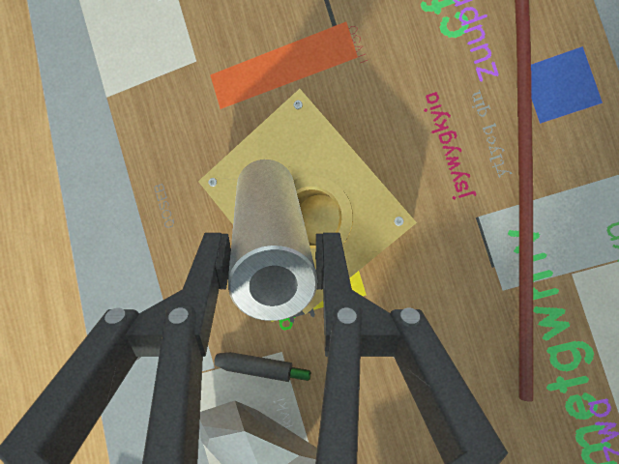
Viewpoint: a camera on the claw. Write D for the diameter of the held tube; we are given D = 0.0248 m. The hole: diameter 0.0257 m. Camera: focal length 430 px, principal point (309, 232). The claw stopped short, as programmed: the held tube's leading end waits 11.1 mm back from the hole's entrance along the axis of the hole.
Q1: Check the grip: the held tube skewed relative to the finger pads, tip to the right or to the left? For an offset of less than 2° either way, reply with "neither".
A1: Left
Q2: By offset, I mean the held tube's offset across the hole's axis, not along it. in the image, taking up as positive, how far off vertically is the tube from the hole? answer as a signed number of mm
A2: +13.0 mm
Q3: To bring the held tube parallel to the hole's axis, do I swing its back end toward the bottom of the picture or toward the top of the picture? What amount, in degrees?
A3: Up, 27.1°
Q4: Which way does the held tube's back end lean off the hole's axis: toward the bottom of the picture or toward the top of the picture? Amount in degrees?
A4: Down, 27.1°
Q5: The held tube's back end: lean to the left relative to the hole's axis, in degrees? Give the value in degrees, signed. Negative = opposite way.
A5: -15.6
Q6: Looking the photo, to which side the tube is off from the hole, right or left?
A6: Left
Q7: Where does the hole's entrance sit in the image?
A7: (310, 217)
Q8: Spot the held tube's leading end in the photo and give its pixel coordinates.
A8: (265, 186)
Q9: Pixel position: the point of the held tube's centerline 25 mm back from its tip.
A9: (267, 210)
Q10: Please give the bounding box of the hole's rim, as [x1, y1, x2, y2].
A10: [283, 189, 338, 245]
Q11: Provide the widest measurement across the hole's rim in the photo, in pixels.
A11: 57 px
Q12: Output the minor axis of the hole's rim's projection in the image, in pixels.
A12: 55 px
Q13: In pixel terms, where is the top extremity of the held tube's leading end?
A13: (266, 159)
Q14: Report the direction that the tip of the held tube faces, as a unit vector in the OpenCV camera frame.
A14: [-0.12, -0.45, 0.89]
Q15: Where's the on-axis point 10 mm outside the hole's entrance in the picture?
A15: (306, 216)
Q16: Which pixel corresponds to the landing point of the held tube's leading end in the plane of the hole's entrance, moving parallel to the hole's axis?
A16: (272, 189)
